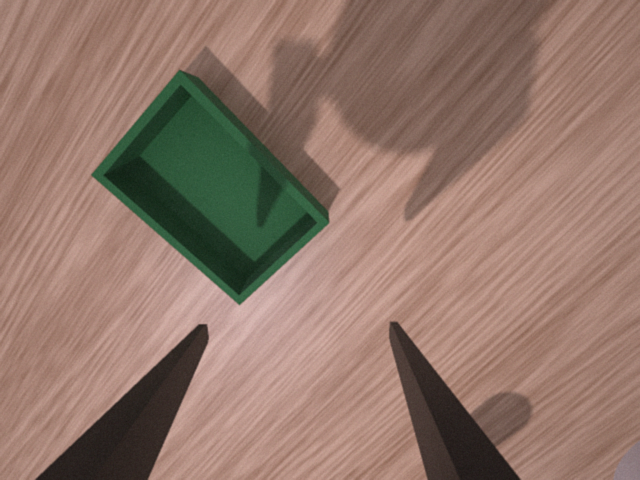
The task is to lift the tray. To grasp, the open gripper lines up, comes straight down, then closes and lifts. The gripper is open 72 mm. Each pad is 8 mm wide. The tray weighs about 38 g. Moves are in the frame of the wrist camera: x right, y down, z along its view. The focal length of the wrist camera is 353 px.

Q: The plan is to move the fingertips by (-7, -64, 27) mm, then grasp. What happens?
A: It's held firmly, and lifts cleanly.

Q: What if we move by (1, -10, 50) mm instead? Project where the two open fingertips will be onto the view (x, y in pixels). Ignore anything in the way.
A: (239, 288) and (373, 286)

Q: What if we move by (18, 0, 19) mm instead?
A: (262, 320) and (421, 318)
